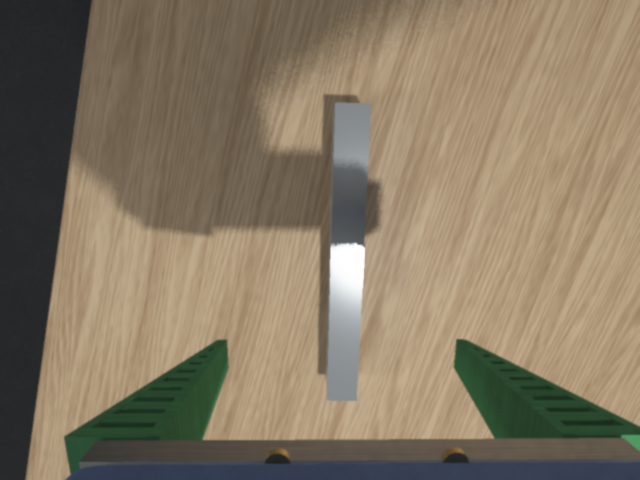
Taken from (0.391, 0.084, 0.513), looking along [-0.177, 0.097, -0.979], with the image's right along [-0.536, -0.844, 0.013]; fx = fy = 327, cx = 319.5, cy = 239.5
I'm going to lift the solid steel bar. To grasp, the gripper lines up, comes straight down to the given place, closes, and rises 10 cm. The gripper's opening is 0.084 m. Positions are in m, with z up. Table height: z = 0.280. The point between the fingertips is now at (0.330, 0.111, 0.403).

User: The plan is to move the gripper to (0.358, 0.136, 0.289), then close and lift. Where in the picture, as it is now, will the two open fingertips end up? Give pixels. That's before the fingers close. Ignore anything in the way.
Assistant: (217, 253) and (337, 254)

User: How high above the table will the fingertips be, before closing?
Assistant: 0.009 m

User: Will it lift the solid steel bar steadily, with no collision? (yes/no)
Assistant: no

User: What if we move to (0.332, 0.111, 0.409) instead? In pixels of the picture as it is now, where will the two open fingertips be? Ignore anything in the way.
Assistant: (220, 358) and (459, 358)

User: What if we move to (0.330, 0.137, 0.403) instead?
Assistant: (169, 388) and (392, 388)
